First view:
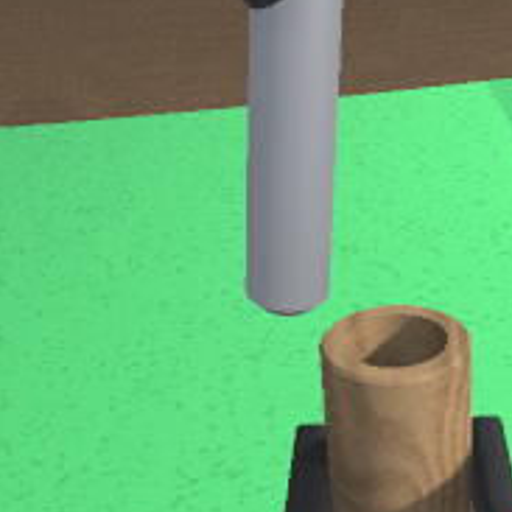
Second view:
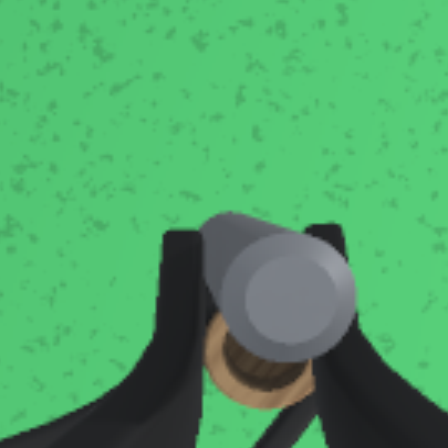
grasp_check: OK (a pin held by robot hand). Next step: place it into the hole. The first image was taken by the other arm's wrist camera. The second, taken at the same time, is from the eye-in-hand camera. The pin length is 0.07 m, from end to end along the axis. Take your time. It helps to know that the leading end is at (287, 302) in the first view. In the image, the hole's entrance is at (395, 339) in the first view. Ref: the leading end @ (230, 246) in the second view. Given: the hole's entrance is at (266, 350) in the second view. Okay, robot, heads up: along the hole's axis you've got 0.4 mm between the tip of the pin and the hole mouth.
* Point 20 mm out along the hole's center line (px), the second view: (268, 361)
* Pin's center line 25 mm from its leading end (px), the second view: (243, 258)
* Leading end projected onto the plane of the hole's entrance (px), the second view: (230, 246)
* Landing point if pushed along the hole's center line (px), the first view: (287, 305)
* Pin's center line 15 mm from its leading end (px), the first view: (290, 165)

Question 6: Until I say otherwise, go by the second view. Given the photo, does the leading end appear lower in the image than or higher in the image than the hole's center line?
Higher

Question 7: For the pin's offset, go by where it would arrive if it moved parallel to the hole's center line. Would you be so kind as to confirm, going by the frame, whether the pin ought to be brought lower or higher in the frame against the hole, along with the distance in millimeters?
Lower, 12.2 mm
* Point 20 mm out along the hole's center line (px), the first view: (386, 142)

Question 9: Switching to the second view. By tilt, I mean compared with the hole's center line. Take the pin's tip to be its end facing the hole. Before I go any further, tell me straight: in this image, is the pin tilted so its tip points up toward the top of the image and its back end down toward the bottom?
Yes

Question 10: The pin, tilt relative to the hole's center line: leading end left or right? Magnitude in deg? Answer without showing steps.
4 degrees left
